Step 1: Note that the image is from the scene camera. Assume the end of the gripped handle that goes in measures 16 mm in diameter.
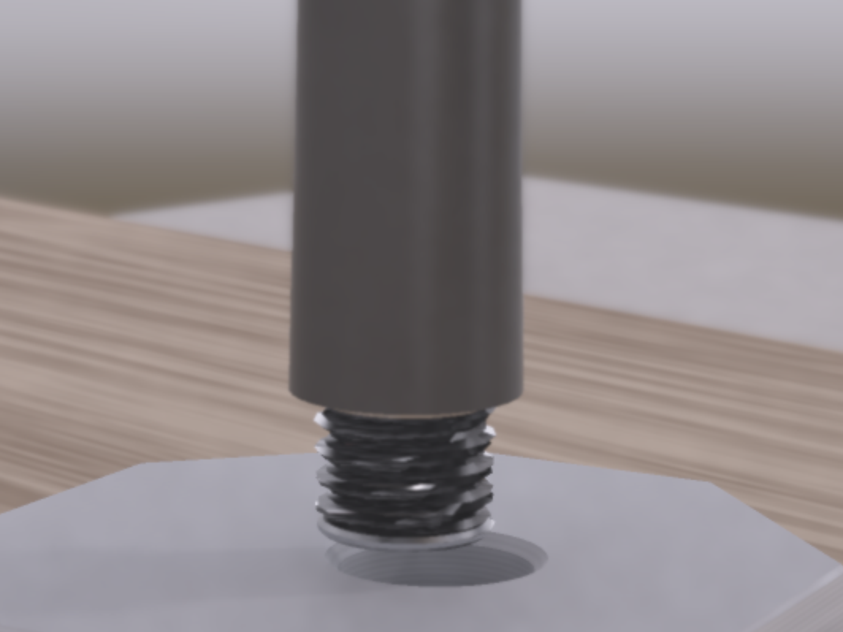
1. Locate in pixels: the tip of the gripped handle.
(404, 530)
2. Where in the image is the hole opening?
(436, 556)
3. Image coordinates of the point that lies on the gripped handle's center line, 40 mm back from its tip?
(408, 77)
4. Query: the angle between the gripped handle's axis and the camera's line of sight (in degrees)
75°
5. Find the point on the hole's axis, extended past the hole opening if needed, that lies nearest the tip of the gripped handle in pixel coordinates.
(436, 519)
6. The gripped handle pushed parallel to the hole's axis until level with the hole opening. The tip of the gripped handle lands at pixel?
(404, 567)
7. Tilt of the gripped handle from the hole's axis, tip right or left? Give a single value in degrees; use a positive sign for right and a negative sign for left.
0
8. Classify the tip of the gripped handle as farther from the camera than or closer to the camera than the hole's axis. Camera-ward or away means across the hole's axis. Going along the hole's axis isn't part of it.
Closer
